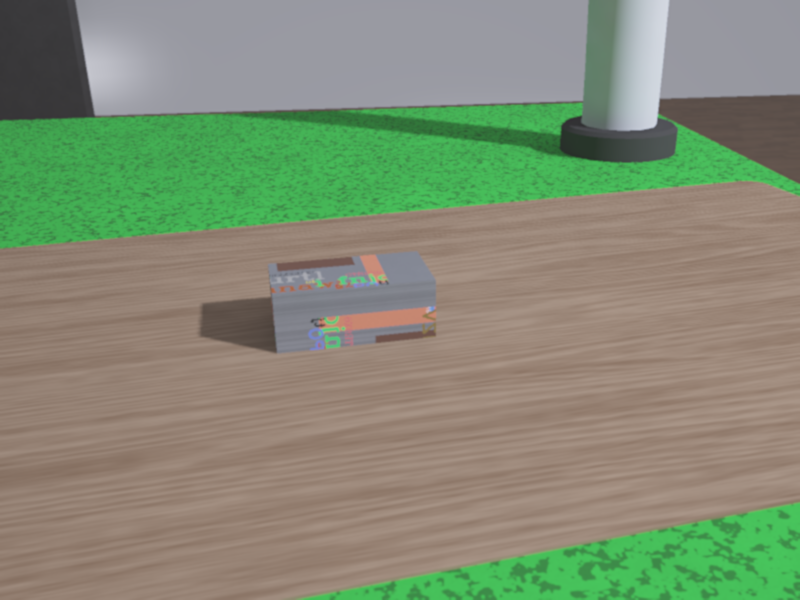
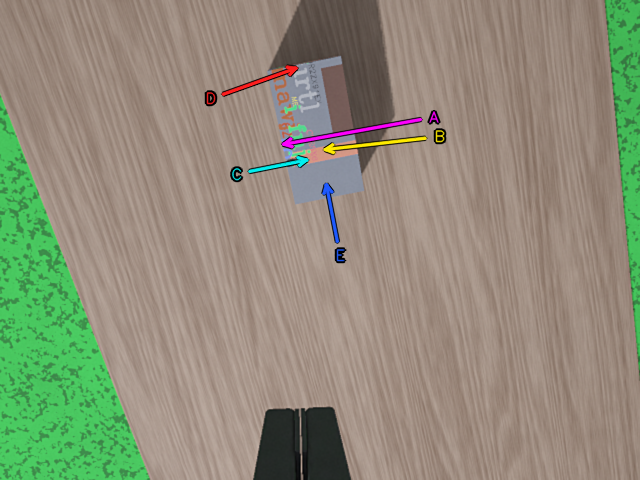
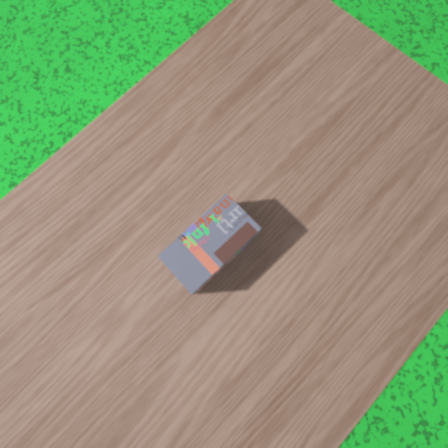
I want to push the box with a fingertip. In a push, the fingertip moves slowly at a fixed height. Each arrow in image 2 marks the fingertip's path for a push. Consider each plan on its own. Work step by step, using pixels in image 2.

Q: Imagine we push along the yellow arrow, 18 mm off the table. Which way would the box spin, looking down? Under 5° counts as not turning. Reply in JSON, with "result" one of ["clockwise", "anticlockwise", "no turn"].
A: Center of mass: [316, 129]
Path: [425, 138] to [325, 149]
Looking along the push, its line passes 10 mm left of the center of mass.
Pushing on the left turns it clockwise.
Answer: {"result": "clockwise"}

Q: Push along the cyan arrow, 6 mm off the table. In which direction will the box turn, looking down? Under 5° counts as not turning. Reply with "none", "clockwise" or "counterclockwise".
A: Center of mass: [316, 129]
Path: [249, 171] to [306, 160]
Looking along the push, its line passes 15 mm right of the center of mass.
Pushing on the right turns it counterclockwise.
Answer: counterclockwise
